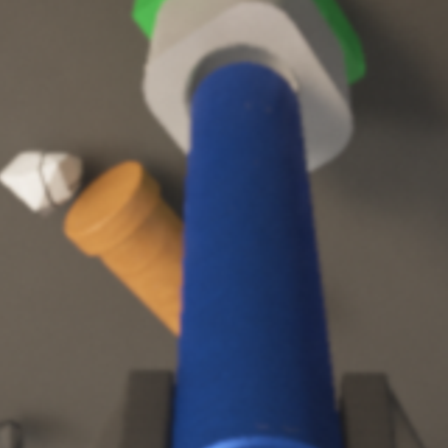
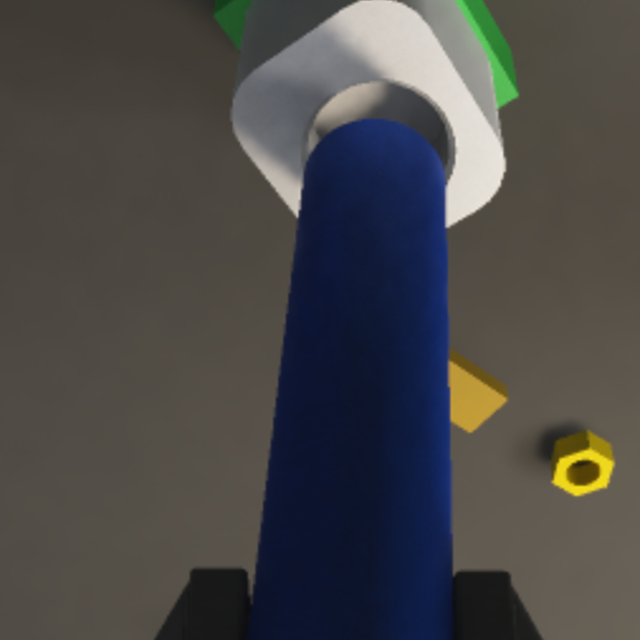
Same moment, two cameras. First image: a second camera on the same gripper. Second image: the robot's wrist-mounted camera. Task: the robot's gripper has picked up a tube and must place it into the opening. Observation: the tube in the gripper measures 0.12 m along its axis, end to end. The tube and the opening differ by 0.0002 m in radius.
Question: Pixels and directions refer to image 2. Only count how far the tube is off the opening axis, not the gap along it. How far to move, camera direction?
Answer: 1.0 mm toward the camera.
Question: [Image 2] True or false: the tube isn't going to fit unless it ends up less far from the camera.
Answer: True
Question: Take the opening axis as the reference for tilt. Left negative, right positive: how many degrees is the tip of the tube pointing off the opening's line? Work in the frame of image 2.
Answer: 2°
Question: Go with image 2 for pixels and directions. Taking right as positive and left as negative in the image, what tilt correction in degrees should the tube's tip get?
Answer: -2°
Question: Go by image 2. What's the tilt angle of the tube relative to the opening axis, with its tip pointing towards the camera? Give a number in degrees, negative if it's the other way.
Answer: +1
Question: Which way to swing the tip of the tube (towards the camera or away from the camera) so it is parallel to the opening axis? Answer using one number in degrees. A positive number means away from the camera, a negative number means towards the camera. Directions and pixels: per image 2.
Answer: +1
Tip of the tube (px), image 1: (245,115)
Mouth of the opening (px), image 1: (243,100)
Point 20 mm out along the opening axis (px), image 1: (241,142)
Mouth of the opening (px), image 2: (378,154)
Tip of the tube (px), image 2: (374,186)
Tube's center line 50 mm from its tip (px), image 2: (365,361)
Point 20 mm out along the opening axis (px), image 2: (379,213)
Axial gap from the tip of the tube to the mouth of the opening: 9.4 mm
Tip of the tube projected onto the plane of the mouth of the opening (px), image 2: (374,159)
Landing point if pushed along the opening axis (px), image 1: (246,96)
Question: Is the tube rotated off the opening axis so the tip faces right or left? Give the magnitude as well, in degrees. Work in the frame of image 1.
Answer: Left, 2 degrees
